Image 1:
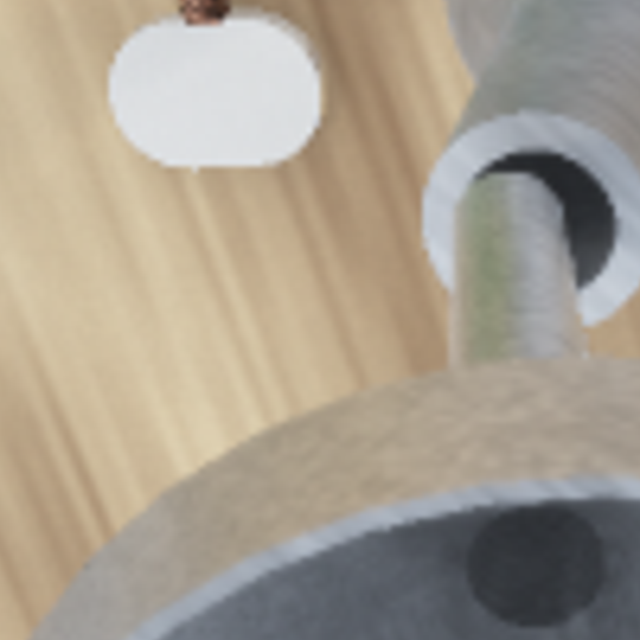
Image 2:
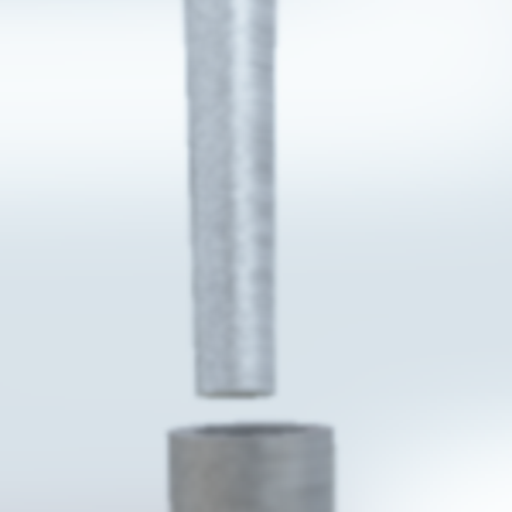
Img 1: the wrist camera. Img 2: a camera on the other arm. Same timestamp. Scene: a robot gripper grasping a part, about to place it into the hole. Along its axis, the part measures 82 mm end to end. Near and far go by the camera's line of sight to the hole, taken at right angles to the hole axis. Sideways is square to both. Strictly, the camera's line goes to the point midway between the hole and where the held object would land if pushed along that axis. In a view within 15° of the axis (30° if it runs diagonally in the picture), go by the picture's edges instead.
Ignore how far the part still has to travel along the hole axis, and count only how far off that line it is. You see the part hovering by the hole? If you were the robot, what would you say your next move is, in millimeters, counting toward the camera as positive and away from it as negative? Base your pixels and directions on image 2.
-1.3 mm
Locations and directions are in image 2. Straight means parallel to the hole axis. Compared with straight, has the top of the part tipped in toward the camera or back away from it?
It has tipped 11 degrees back away from the camera.
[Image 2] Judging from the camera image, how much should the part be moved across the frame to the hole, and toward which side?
1.2 mm toward the right
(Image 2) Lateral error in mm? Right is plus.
-1.2 mm
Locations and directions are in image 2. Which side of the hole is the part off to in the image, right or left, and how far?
Left, 1.2 mm
